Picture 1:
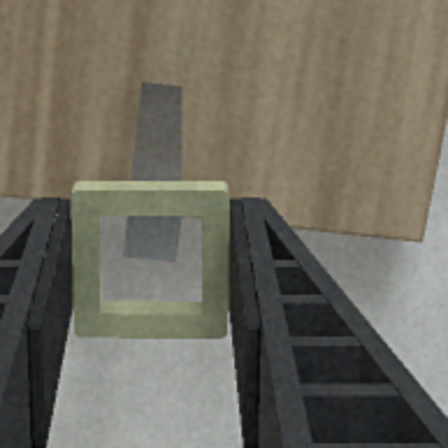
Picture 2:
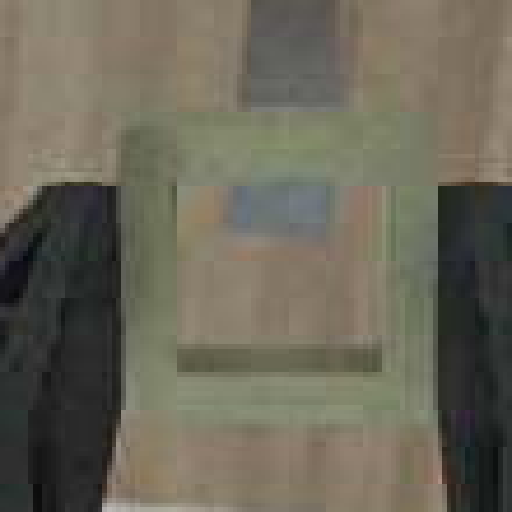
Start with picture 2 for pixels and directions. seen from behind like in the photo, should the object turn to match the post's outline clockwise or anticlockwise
clockwise
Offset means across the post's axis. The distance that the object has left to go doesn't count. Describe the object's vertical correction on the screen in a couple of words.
Move it up
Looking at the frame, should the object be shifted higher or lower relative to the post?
Higher
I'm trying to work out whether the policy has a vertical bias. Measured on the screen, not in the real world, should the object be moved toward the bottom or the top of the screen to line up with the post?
Top
